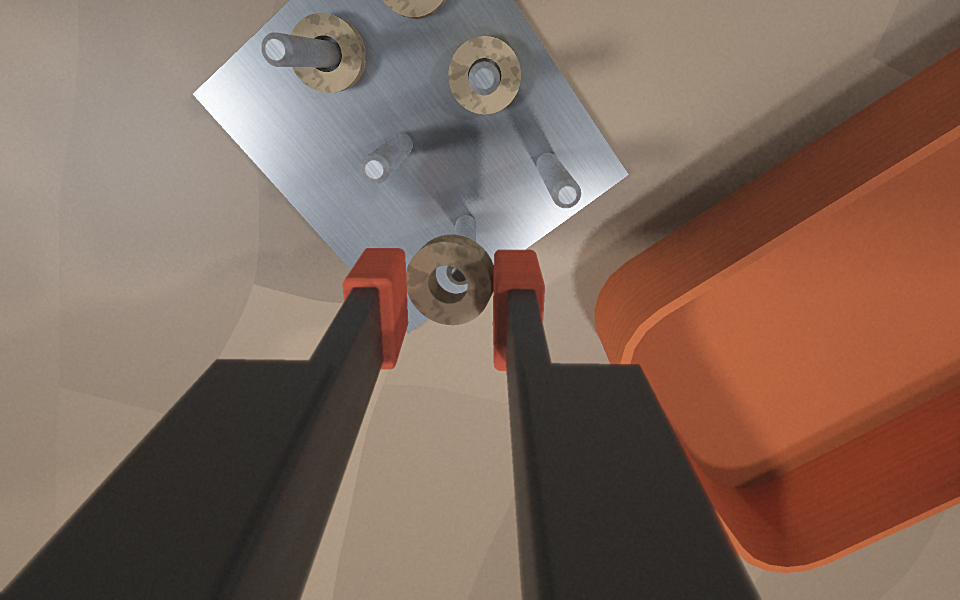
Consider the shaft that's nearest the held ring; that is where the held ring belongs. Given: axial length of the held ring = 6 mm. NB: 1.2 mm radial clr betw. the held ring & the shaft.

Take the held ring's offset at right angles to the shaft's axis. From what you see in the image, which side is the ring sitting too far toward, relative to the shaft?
The left
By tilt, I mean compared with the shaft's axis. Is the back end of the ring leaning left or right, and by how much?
Left, 11°
